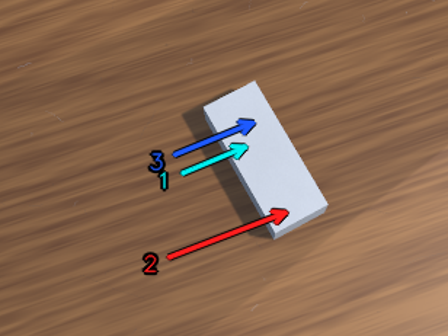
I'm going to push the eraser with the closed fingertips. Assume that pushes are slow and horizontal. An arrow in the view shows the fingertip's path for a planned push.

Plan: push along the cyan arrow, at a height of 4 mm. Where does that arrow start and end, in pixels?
From [183, 173] to [244, 147]

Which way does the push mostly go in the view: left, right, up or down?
right

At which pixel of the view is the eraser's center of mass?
[264, 160]

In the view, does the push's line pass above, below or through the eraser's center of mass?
Above it

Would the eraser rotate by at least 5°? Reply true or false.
true
